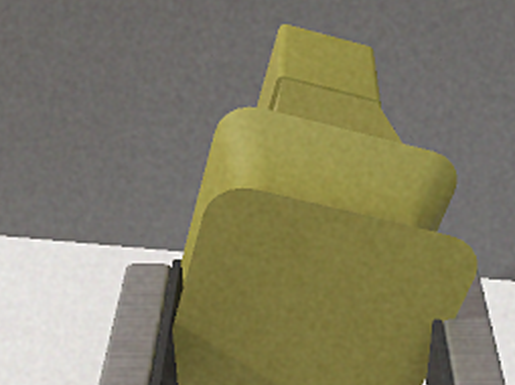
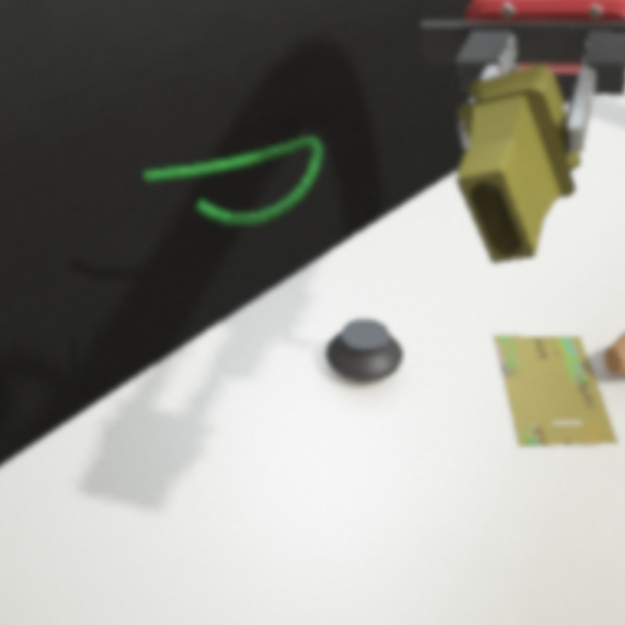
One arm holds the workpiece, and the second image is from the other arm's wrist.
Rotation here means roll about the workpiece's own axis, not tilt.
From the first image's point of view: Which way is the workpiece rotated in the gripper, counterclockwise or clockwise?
Clockwise
